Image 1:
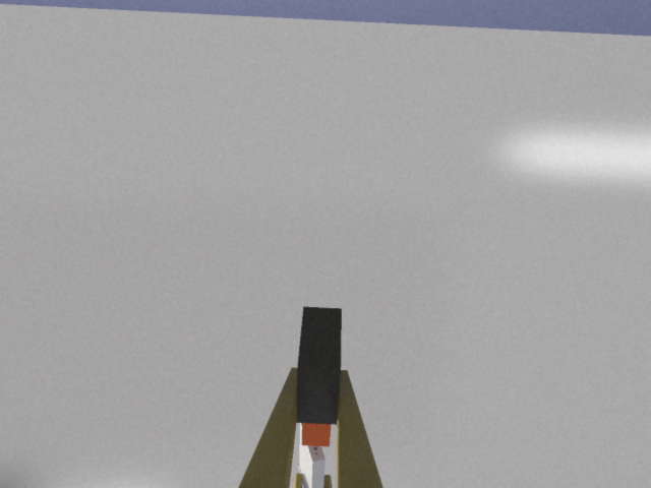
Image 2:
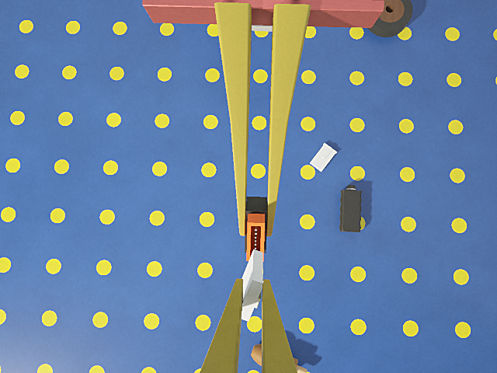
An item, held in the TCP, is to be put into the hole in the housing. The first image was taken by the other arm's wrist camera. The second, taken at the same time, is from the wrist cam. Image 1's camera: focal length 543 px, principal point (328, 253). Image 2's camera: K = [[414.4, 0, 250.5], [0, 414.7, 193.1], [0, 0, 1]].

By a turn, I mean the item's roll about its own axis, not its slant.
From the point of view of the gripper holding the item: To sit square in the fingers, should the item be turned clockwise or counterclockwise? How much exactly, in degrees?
Counterclockwise, 18°
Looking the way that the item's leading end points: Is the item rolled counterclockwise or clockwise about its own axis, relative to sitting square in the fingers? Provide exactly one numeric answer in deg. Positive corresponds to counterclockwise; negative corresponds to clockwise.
-18
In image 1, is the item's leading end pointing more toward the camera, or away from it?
Toward
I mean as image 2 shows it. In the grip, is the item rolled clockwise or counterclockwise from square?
Clockwise
